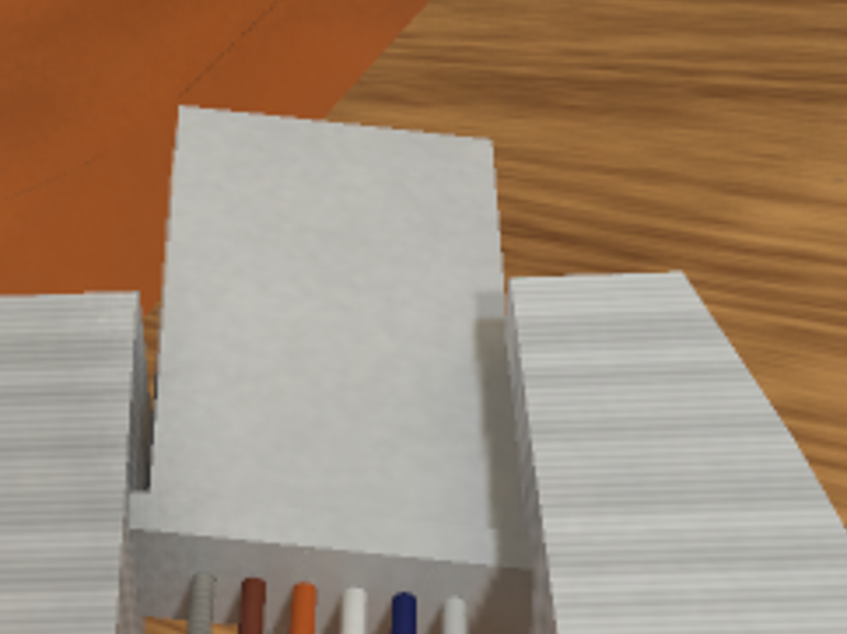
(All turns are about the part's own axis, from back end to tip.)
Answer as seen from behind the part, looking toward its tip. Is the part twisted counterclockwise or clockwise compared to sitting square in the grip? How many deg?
10° clockwise
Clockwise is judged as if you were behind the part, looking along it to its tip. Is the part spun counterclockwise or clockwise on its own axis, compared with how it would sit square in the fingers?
Clockwise
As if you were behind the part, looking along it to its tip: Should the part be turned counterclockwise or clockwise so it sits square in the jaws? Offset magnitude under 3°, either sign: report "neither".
Counterclockwise
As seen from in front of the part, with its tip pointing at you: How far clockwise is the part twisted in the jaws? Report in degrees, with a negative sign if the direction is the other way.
-10
